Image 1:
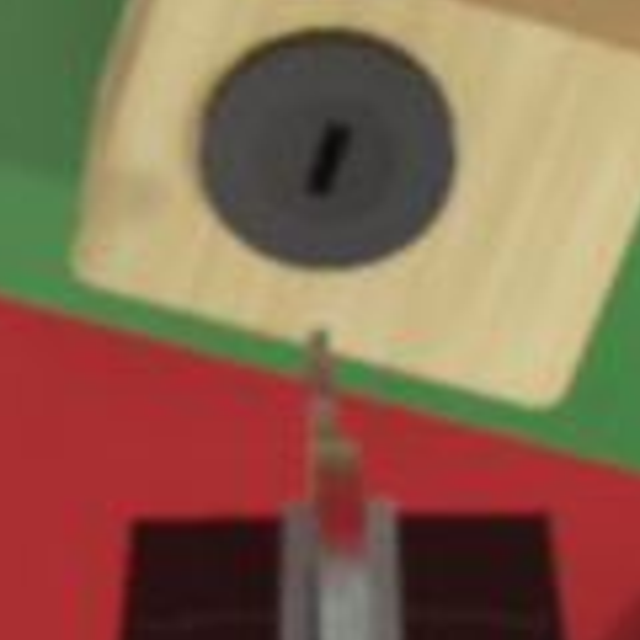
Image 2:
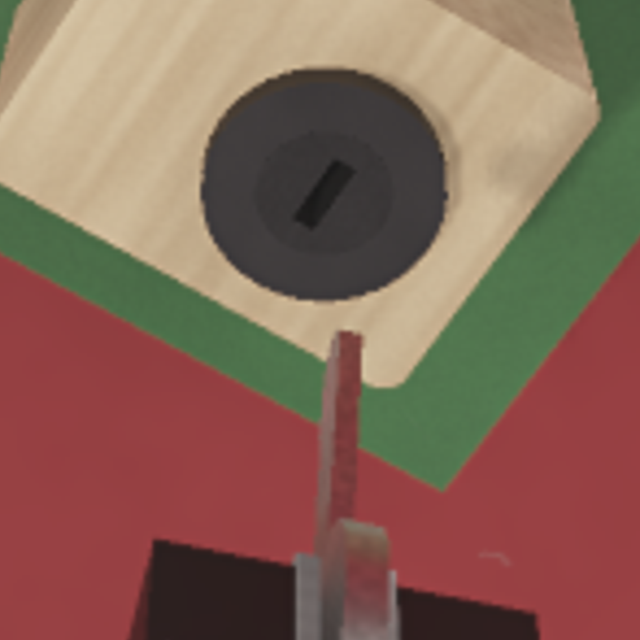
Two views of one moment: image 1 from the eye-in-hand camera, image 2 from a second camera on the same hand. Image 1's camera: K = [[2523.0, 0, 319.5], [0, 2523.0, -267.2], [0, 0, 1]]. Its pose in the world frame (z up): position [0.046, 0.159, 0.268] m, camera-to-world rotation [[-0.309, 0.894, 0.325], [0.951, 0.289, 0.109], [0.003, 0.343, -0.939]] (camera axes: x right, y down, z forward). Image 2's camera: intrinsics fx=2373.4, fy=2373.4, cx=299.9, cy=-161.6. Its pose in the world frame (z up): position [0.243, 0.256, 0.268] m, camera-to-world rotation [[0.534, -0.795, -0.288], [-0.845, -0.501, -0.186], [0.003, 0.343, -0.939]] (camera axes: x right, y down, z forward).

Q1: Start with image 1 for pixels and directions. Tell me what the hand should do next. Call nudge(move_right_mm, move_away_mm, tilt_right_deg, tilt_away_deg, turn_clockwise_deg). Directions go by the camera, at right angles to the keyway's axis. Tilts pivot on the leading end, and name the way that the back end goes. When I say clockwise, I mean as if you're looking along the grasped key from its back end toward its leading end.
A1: nudge(1.0, -0.9, -2, 6, 19)
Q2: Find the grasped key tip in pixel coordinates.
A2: (317, 341)
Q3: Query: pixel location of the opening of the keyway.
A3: (328, 160)
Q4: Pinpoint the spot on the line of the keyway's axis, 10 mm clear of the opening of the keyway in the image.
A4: (328, 219)
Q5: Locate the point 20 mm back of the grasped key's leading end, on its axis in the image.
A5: (327, 476)
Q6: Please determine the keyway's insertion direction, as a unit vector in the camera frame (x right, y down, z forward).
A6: [0.00, -0.34, 0.94]
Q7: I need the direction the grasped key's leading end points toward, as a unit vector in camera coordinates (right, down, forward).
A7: [-0.04, -0.25, 0.97]
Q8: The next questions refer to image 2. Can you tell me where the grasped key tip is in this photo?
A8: (342, 343)
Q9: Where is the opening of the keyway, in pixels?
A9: (324, 194)
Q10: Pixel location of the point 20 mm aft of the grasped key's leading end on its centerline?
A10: (333, 505)
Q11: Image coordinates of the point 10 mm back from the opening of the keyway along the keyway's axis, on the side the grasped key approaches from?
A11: (325, 248)
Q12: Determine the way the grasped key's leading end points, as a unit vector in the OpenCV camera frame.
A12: [0.05, -0.42, 0.91]
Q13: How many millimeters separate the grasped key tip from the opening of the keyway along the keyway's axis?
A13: 26.9 mm
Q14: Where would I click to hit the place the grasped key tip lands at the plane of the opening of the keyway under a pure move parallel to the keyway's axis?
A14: (337, 187)
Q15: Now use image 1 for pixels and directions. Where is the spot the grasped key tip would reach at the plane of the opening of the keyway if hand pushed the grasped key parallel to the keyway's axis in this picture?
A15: (316, 169)
